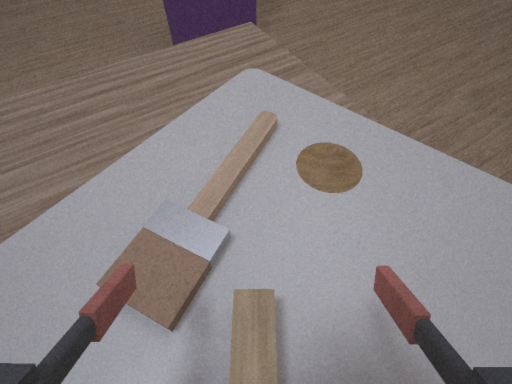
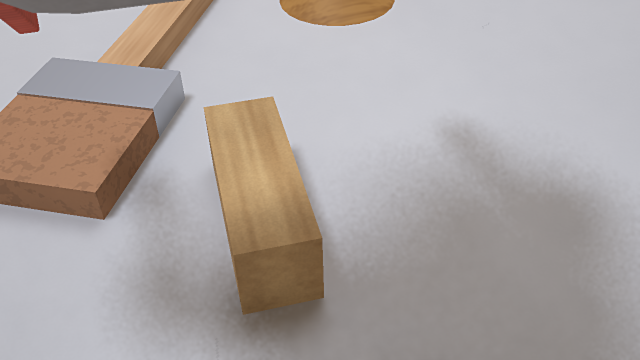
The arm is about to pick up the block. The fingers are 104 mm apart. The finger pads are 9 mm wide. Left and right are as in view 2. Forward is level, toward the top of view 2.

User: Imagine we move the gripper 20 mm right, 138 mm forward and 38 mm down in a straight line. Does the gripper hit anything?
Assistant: No
